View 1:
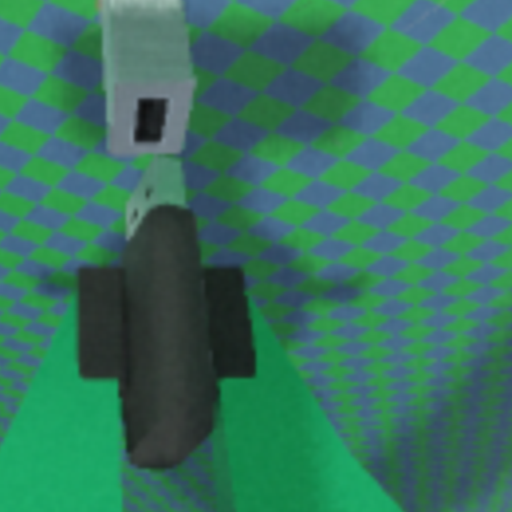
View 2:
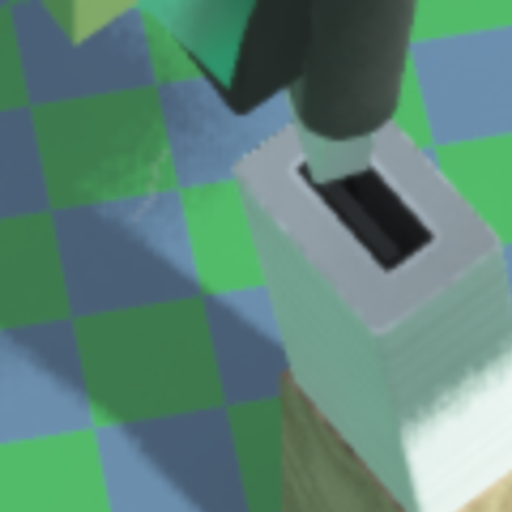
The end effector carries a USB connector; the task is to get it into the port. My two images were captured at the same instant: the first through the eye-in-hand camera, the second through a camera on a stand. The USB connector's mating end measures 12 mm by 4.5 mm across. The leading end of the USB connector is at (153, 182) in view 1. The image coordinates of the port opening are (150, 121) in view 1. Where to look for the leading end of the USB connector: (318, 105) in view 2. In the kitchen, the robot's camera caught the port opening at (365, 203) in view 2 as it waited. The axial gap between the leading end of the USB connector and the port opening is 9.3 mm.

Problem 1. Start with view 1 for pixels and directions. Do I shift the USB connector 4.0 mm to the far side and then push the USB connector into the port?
No. That move goes the wrong way. Tilt the USB connector's tail end 14° to the far side, pivoting on its leading end. Turn it 19° counterclockwise, as seen from its tail end. Move the USB connector 4.0 mm to the near side. Then guide it straight in.
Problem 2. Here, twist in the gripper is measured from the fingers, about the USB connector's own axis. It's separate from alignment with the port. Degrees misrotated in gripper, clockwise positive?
+19°
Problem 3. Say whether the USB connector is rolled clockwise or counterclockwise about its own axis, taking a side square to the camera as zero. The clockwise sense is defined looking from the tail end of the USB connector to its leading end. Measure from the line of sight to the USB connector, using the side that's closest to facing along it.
clockwise
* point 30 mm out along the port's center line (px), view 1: (166, 287)
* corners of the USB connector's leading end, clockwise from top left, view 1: (155, 152), (181, 160), (151, 211), (125, 204)
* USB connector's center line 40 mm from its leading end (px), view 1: (167, 393)
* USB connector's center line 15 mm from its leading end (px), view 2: (329, 24)
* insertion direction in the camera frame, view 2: [0.17, 0.31, 0.93]
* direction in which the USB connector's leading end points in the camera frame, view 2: [-0.01, 0.16, 0.99]
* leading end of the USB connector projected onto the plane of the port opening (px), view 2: (334, 170)
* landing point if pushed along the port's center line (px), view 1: (148, 135)
